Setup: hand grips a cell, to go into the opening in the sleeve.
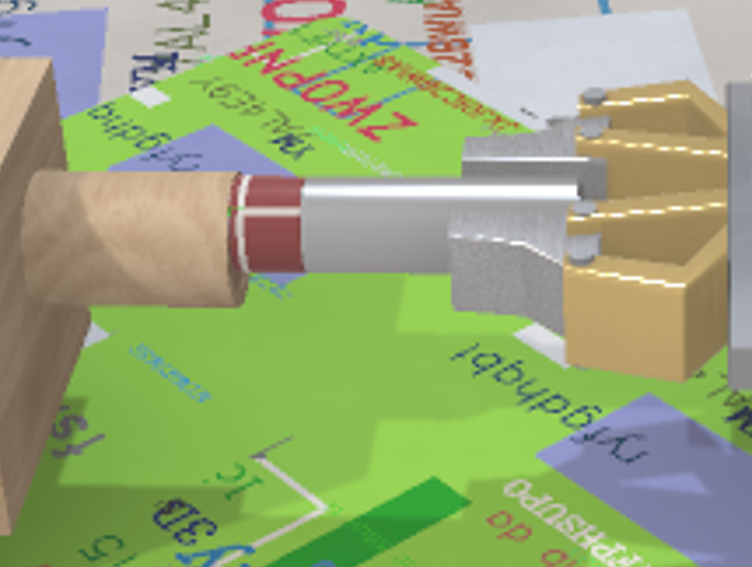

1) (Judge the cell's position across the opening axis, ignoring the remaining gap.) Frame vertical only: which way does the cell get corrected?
Toward the bottom

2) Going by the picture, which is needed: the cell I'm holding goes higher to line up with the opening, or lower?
lower
